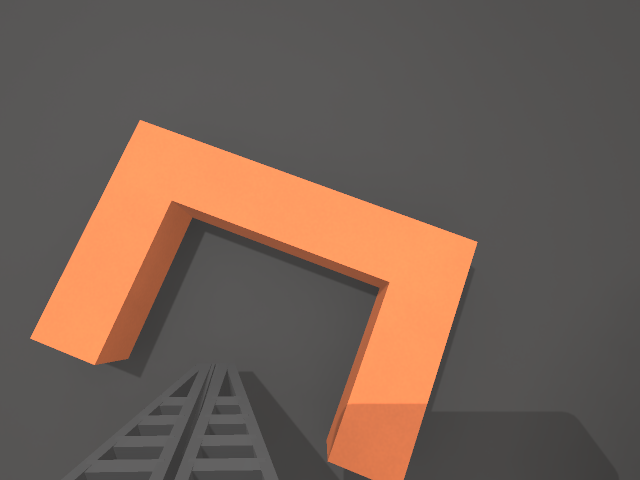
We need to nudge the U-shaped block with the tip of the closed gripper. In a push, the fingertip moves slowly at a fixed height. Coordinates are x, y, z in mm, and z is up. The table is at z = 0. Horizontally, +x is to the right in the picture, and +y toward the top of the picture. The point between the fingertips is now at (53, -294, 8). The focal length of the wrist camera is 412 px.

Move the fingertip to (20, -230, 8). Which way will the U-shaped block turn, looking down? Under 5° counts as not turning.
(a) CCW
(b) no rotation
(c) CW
c

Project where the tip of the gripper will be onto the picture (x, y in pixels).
(107, 140)

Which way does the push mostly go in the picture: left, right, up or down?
up

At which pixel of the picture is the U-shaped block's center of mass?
(273, 266)
